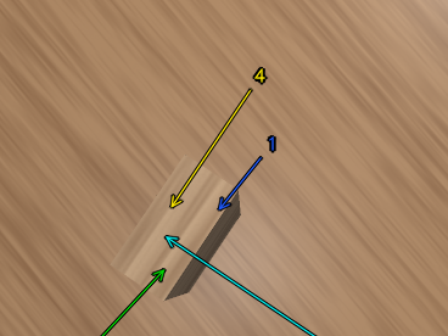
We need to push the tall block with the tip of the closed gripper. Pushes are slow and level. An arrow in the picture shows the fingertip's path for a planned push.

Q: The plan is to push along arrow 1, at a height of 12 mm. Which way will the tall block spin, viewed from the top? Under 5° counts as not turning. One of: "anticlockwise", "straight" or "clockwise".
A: straight
